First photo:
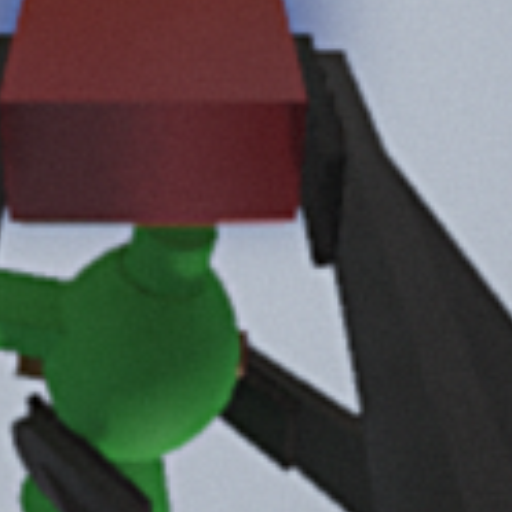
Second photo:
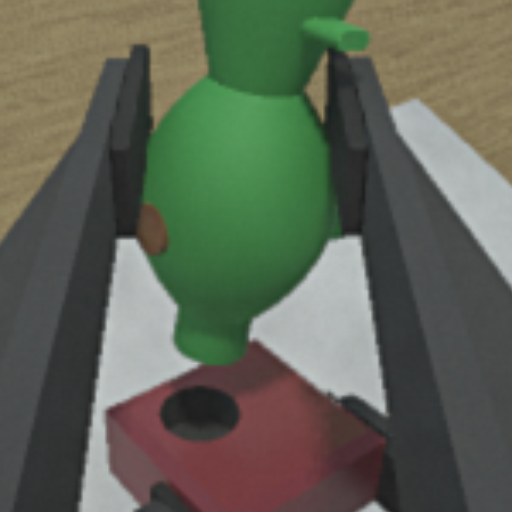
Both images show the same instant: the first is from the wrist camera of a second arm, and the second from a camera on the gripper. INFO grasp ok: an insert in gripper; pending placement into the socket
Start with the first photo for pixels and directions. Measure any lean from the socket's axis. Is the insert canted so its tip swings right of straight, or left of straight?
Right
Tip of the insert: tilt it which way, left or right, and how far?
12° to the left
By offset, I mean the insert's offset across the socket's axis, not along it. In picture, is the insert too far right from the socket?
No
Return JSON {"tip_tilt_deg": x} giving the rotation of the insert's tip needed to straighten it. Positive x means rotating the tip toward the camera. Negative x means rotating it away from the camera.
{"tip_tilt_deg": -2}
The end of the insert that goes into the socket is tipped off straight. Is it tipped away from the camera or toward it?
toward
